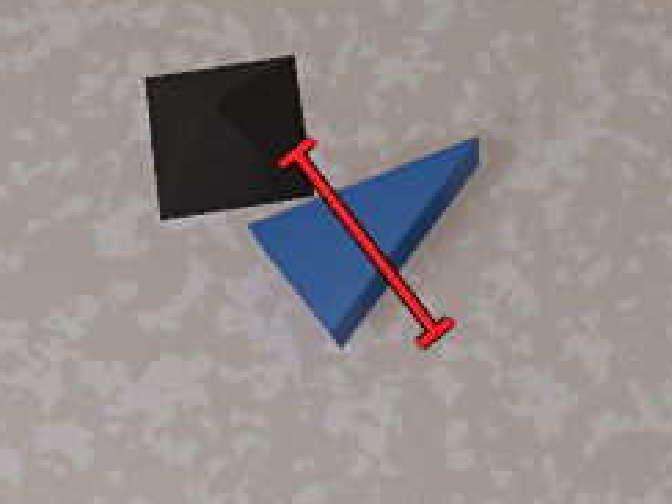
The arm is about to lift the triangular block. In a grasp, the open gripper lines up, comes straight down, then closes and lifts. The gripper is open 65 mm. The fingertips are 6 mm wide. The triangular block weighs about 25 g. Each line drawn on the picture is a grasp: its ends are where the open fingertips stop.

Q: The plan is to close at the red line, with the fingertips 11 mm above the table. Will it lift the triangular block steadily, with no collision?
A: Yes.
